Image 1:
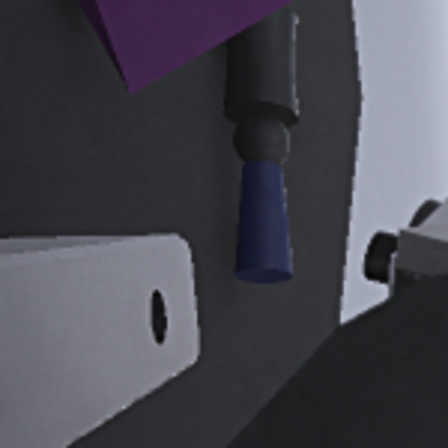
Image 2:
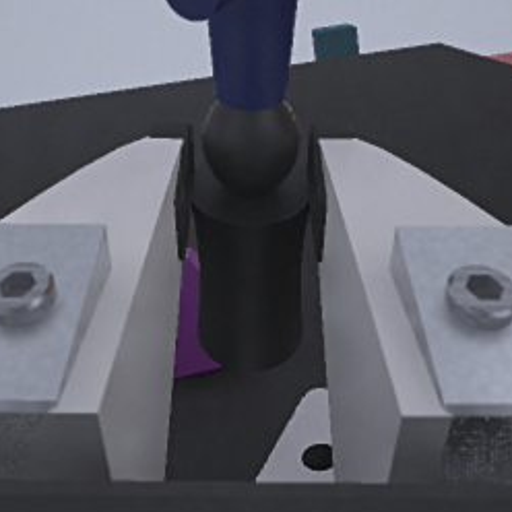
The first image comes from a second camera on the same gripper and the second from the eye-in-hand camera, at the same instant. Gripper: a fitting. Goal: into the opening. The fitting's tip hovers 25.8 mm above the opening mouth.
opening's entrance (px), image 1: (158, 317)
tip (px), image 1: (373, 255)
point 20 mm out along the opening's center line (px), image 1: (332, 309)
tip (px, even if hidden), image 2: (249, 347)
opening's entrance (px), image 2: (320, 456)
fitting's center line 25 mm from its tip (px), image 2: (250, 241)
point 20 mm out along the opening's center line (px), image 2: (307, 362)
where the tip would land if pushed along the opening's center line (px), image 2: (270, 473)
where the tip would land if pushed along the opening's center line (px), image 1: (137, 260)
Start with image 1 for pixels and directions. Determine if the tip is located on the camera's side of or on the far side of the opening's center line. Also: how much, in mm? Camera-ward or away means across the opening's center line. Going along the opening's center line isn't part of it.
6.9 mm to the camera's side
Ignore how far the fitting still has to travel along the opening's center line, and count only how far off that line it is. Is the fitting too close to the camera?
Yes.
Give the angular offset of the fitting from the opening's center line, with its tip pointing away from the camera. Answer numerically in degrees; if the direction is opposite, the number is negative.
+14.0
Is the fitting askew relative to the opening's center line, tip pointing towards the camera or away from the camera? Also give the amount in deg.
14.0° away
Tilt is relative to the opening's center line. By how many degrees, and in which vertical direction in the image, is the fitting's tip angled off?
16.8° up
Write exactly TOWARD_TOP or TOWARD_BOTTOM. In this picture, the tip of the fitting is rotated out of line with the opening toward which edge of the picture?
TOWARD_TOP
